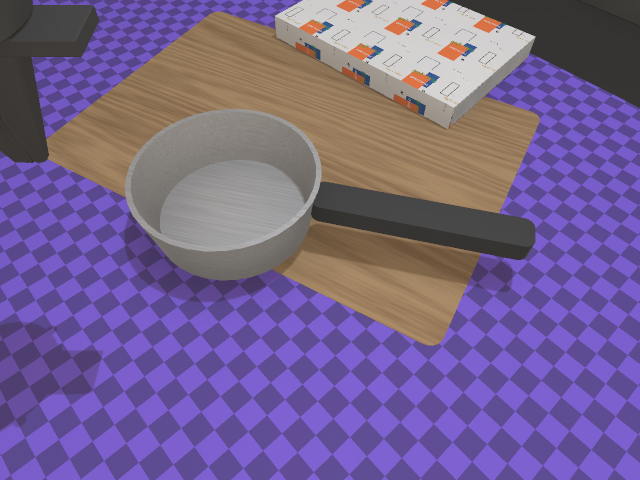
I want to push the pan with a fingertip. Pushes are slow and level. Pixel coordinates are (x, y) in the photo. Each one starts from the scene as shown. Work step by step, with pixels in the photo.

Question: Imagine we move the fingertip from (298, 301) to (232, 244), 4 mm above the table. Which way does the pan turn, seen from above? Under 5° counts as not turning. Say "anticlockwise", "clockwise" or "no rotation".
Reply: Center of mass: (247, 202)
Looking along the push, its line passes 25 mm left of the center of mass.
Pushing on the left turns it clockwise.
Answer: clockwise

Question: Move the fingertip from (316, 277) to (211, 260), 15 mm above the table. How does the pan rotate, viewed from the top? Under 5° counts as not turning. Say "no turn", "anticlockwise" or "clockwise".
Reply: Center of mass: (247, 202)
Looking along the push, its line passes 49 mm left of the center of mass.
Pushing on the left turns it clockwise.
Answer: clockwise

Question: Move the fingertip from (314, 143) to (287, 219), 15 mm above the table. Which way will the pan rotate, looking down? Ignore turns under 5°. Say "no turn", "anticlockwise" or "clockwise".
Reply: Center of mass: (247, 202)
Looking along the push, its line passes 31 mm left of the center of mass.
Pushing on the left turns it clockwise.
Answer: clockwise

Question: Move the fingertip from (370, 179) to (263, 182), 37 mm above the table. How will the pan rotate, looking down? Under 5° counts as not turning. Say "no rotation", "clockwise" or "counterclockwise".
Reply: Center of mass: (247, 202)
Looking along the push, its line passes 1 mm left of the center of mass.
That leaves almost no lever to turn it.
Answer: no rotation

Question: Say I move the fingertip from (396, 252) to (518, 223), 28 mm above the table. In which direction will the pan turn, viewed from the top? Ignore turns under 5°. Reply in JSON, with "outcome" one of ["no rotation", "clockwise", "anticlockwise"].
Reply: Center of mass: (247, 202)
Looking along the push, its line passes 74 mm right of the center of mass.
Pushing on the right turns it counterclockwise.
Answer: {"outcome": "anticlockwise"}
